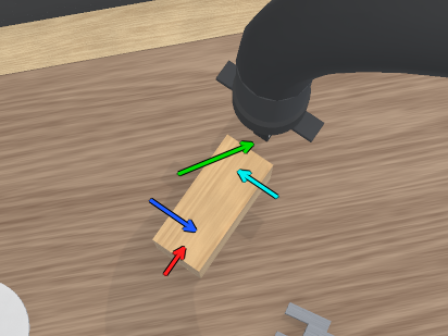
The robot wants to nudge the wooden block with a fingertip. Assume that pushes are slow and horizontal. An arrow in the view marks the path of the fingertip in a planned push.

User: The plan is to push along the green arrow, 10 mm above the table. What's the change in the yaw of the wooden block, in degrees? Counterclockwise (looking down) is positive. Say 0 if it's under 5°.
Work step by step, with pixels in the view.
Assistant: The push goes from (179, 173) to (251, 144).
In the view, it goes mostly right.
The center of mass is at (213, 208).
The push's line passes above the center of mass.
Pushing right, above the center of mass, turns it clockwise.
Answer: -18
